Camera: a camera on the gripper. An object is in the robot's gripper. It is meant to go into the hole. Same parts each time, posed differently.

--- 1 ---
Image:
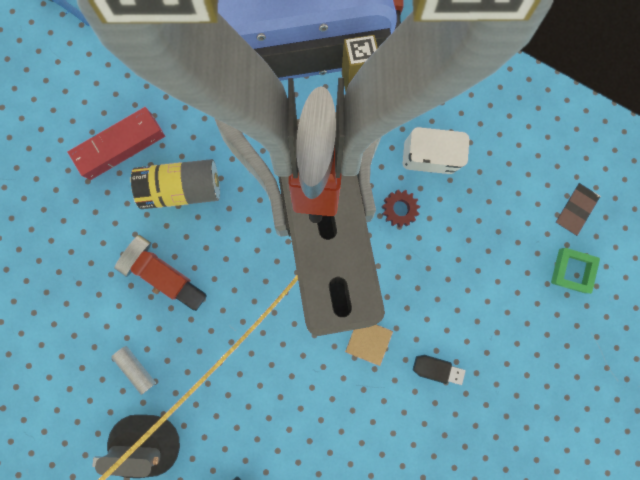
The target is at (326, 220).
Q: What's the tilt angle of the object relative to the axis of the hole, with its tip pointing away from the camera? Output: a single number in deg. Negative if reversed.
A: 0
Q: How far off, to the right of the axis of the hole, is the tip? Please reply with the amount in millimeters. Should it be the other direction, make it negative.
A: -4.5
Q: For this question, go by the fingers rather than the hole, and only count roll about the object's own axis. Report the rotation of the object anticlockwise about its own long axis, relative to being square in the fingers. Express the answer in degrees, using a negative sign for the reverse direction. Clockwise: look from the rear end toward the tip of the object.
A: -6

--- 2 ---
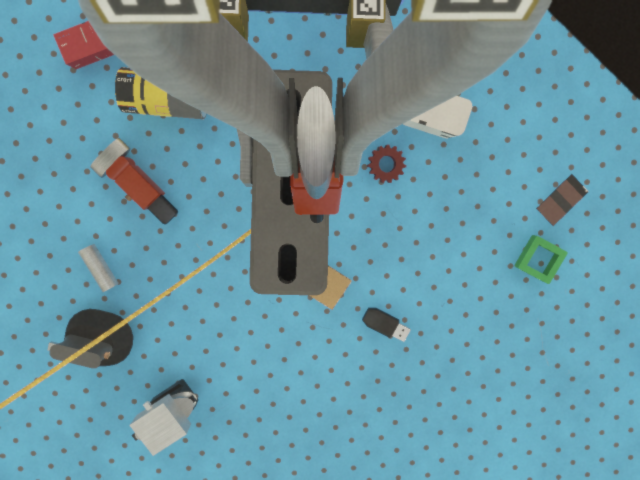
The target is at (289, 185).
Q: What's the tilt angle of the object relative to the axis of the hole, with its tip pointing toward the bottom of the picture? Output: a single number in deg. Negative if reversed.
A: 12
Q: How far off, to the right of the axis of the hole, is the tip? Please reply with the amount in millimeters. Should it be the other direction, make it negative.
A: 12.8
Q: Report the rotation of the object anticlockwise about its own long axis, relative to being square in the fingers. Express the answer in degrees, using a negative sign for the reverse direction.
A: 0

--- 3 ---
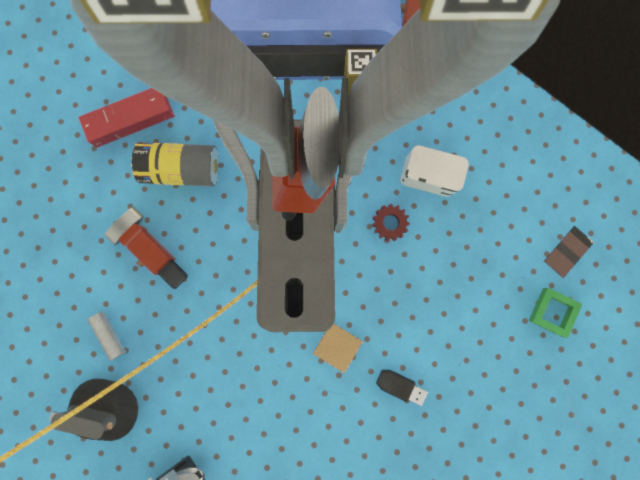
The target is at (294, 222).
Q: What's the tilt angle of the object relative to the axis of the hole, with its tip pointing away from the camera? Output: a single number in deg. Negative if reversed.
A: 3
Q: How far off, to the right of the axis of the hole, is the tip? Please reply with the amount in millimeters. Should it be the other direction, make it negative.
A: -1.6
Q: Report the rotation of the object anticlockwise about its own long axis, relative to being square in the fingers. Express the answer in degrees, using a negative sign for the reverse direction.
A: 0

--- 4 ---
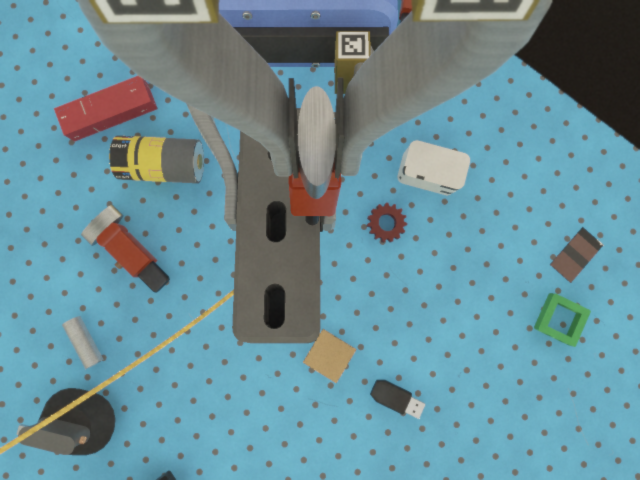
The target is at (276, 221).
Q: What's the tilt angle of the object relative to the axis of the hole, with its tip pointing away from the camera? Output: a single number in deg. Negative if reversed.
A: -1
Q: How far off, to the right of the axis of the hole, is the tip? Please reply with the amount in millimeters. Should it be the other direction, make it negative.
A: 16.8
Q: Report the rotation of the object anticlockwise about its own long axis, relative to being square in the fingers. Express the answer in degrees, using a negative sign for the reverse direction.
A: 0

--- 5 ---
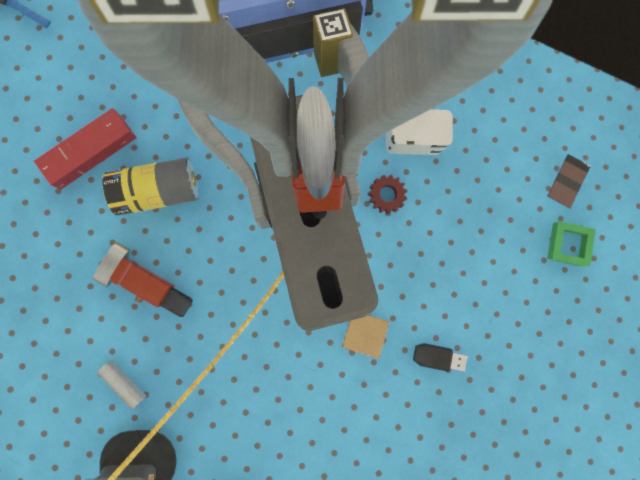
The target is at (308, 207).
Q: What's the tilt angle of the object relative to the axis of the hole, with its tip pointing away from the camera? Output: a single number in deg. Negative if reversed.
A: 2
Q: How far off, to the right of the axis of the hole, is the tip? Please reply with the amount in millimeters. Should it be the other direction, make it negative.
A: 5.1
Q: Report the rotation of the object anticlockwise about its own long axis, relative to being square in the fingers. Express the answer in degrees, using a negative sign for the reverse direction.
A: 3
